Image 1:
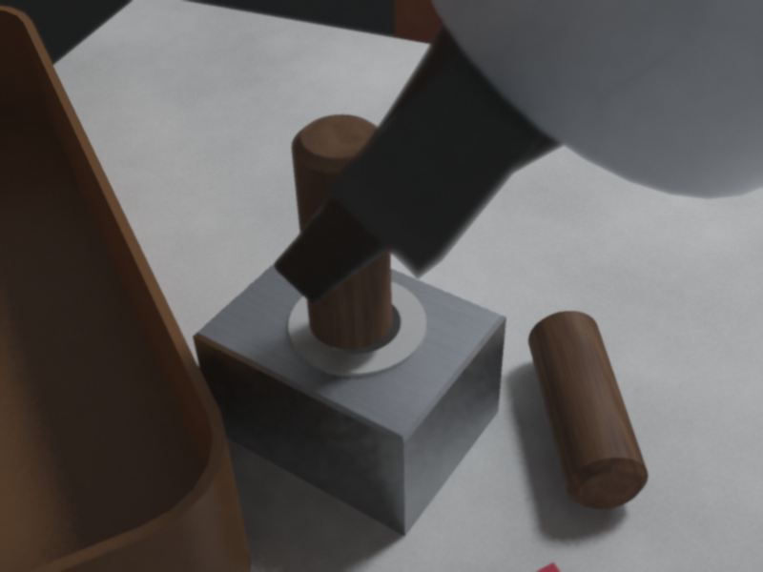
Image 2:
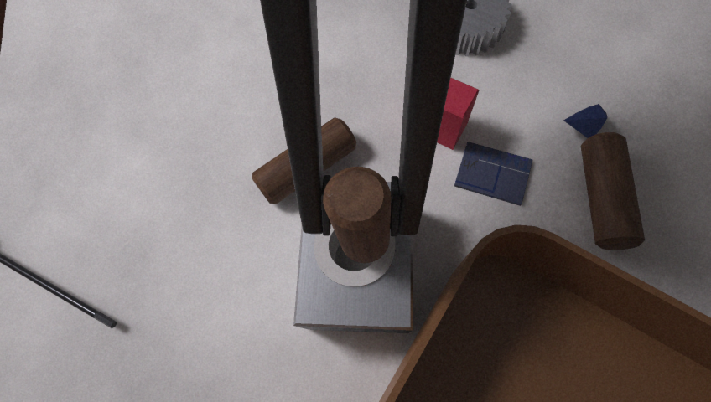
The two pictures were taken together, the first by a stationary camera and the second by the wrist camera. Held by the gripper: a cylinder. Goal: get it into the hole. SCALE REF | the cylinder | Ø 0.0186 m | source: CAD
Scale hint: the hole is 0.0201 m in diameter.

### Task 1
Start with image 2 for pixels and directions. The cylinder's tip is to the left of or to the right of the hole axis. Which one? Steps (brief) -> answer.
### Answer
Tip at [365, 239], hole at [354, 245]
Gap along the axis ≈ 3.2 mm
Pushed straight in, it lands at [365, 241]
Its miss has a component of 11.2 px to the right
Scale that way ≈ 2.6 px/mm
Offset = 11.2 / 2.6 = 4.3 mm
Answer: Right

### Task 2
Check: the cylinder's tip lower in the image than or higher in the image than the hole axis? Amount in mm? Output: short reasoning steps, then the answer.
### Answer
Tip at [365, 239], hole at [354, 245]
Gap along the axis ≈ 3.2 mm
Pushed straight in, it lands at [365, 241]
Its miss has a component of 3.0 px toward the top of the picture
Scale that way ≈ 2.54 px/mm
Offset = 3.0 / 2.54 = 1.2 mm
Answer: 1.2 mm higher

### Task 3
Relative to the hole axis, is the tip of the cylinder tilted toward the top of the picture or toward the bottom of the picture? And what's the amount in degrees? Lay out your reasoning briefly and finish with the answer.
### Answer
Tip at [365, 239]
50 mm back along its center line: [356, 196]
If it were straight, that would be at [356, 196]
The difference has a component of 0.0 px toward the bottom of the picture
At about 3.49 px/mm, that's 0.0 / 3.49 = 0.0 mm
Its back end leans asin(0.0 / 50) = 0° that way
Answer: 0°
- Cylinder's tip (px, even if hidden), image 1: [351, 325]
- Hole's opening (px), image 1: [357, 322]
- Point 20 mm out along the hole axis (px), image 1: [353, 256]
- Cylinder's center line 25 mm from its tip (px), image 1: [345, 239]
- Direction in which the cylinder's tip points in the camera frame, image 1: [0.02, 0.74, 0.68]
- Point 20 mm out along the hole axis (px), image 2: [350, 231]
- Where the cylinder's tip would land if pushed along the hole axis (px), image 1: [351, 335]

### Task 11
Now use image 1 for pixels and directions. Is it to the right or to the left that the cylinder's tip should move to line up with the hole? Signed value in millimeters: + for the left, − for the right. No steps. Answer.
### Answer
-1.5

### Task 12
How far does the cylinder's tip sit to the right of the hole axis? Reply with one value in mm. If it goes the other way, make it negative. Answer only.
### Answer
-1.5
